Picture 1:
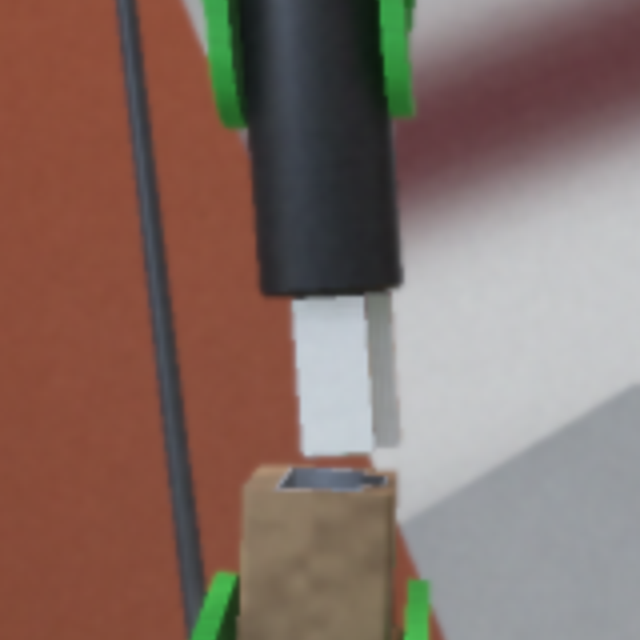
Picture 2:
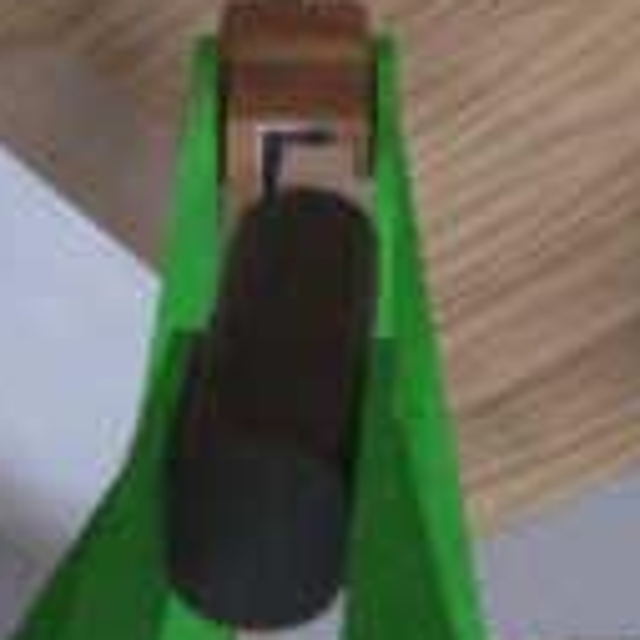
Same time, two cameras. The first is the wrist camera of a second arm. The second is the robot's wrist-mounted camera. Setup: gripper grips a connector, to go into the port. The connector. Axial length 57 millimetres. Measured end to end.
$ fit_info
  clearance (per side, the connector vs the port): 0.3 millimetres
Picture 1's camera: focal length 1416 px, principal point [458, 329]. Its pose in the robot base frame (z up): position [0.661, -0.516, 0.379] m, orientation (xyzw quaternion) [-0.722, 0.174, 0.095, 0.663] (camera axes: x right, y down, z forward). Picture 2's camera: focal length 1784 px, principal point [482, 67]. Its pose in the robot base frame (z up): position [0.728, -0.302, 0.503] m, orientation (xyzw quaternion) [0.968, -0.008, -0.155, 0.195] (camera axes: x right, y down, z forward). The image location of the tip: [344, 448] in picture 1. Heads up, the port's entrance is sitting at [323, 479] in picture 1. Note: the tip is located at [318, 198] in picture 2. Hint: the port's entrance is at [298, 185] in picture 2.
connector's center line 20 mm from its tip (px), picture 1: [329, 242]
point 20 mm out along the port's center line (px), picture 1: [330, 273]
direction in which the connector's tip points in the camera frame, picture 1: [0.07, 1.00, 0.04]
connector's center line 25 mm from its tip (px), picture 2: [296, 319]
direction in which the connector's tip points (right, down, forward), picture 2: [-0.01, -0.35, 0.94]
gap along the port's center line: 3.1 mm
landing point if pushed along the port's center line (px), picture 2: [317, 185]
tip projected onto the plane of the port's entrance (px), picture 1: [343, 479]
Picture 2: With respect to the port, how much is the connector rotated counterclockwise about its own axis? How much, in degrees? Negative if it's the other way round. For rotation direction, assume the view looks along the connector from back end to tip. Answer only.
-1
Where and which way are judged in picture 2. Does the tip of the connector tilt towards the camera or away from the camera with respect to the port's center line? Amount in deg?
2 degrees away
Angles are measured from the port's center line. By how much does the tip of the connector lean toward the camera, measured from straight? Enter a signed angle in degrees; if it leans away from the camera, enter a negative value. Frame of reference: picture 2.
-2°
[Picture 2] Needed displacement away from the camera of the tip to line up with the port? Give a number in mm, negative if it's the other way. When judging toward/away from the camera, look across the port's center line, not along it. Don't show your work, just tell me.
-0.2
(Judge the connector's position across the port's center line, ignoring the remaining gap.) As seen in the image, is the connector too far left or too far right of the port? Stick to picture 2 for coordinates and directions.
Too far right
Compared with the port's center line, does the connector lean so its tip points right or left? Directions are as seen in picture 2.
right
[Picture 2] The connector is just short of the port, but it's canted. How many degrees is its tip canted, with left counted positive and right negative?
-6°
